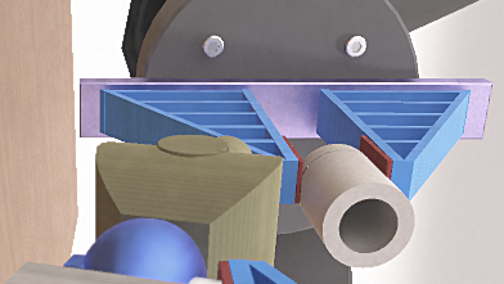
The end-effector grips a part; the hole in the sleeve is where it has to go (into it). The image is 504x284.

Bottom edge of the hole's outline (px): [364, 253]
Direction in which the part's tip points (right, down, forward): [0.32, -0.38, 0.87]
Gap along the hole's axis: 1.4 mm
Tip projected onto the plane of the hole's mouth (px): [226, 158]
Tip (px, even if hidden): [227, 161]
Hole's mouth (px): [368, 226]
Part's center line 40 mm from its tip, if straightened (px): [274, 262]

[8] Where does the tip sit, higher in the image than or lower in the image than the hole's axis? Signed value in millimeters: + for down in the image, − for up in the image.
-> -11.2

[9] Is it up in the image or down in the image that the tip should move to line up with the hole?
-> Down

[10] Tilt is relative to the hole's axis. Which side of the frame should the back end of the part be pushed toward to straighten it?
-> Right

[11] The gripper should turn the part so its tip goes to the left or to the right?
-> So the tip goes to the left.
